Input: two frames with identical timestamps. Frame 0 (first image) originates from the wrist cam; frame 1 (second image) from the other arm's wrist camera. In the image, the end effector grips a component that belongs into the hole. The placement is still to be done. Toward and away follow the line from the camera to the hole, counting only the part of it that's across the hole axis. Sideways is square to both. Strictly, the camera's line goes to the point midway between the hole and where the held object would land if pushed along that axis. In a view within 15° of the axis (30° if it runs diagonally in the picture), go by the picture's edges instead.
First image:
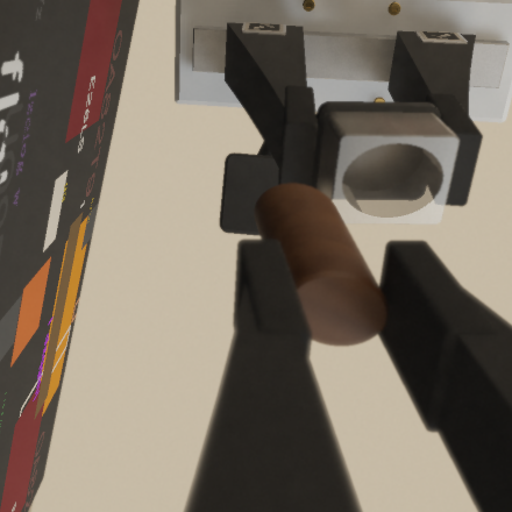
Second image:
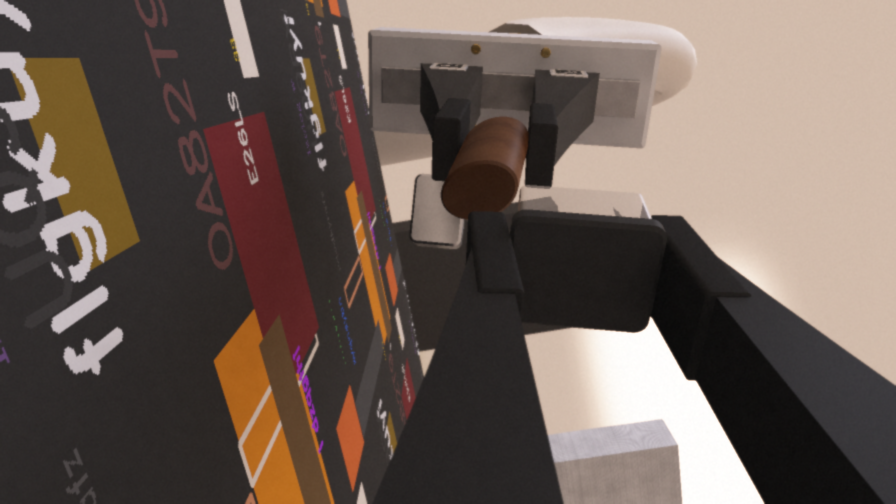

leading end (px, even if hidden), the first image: (296, 216)
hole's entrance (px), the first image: (392, 181)
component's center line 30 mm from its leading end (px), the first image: (327, 286)
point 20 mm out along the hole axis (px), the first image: (415, 214)
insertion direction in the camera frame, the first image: [-0.03, -0.52, 0.85]
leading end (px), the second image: (478, 192)
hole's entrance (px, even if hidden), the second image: (575, 233)
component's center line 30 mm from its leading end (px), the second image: (492, 152)
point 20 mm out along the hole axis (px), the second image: (571, 203)
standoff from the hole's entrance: 12.9 mm
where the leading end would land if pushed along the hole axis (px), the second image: (474, 210)
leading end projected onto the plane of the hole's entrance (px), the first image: (289, 195)

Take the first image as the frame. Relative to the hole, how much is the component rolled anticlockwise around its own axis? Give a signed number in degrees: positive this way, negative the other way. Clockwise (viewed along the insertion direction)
-30

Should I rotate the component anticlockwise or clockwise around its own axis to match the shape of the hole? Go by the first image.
anticlockwise

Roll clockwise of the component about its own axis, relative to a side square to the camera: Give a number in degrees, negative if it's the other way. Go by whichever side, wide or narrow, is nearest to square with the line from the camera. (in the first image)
-33

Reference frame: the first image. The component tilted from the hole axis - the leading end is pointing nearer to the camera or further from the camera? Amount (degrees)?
nearer, 5°

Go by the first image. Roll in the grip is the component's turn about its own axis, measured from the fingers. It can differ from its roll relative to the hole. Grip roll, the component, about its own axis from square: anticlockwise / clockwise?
clockwise

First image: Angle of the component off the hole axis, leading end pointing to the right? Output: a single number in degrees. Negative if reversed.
-1

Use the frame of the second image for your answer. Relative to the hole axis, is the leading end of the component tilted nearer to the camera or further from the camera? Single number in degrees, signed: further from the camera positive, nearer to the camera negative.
+3

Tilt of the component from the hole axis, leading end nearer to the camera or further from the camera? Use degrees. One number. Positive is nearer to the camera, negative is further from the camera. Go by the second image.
-3
